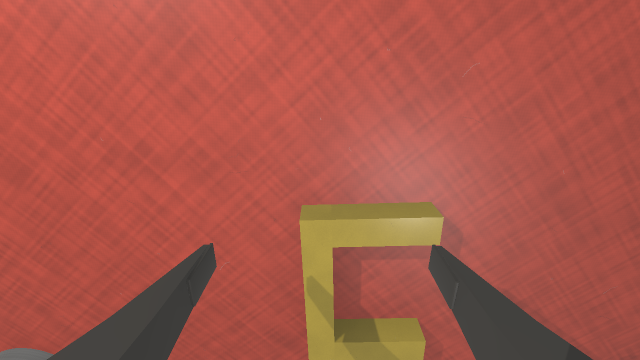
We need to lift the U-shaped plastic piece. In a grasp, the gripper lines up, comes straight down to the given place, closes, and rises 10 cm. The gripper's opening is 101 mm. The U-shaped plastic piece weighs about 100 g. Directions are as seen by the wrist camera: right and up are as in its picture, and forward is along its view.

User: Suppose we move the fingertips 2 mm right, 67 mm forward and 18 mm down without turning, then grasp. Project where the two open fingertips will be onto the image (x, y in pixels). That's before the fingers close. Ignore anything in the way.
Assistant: (253, 254) and (396, 255)

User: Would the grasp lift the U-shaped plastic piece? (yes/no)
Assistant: yes

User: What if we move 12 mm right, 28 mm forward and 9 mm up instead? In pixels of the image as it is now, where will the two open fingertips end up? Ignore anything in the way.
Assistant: (253, 225) and (431, 226)

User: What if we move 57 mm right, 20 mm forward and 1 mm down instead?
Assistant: (333, 247) and (520, 248)

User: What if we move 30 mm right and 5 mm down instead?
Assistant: (278, 265) and (493, 266)
